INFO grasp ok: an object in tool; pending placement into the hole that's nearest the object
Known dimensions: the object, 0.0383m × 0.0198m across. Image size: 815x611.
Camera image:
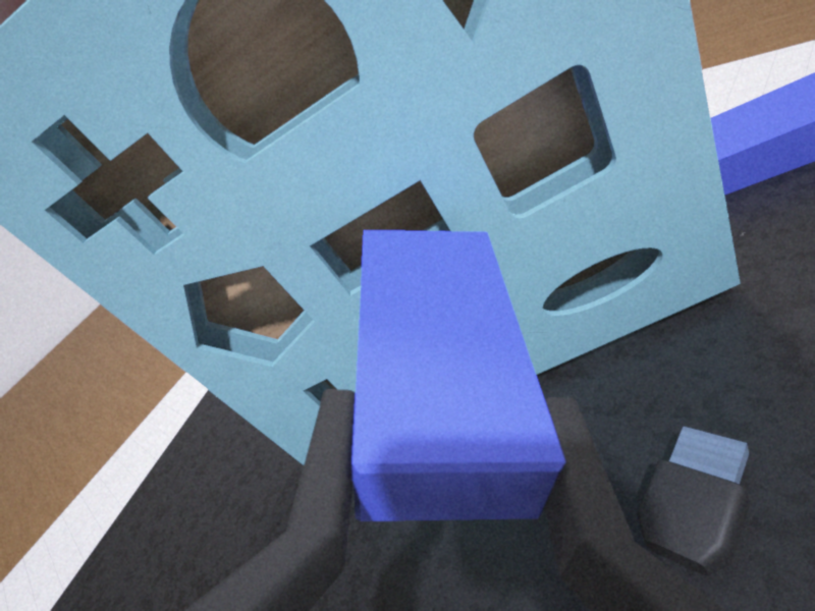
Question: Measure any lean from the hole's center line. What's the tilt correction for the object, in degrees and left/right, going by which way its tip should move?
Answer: 3° left

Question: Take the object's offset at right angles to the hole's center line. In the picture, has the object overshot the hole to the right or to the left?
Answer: It has overshot to the right.

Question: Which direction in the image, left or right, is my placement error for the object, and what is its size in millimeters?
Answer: Right, 12.5 mm

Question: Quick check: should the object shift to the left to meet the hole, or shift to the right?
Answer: It should shift to the left.

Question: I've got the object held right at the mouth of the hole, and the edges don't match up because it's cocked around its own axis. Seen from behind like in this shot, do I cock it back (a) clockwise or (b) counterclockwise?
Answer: b

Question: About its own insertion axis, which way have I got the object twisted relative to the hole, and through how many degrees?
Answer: Clockwise, through 33 degrees.

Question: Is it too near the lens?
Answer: No

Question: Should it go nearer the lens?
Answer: Yes

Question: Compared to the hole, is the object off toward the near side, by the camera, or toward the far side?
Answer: Toward the far side, 2.4 mm.

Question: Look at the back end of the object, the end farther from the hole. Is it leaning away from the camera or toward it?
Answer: Away

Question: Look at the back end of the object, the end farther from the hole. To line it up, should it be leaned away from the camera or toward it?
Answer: Toward it

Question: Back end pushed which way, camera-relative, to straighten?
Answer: Toward the camera.
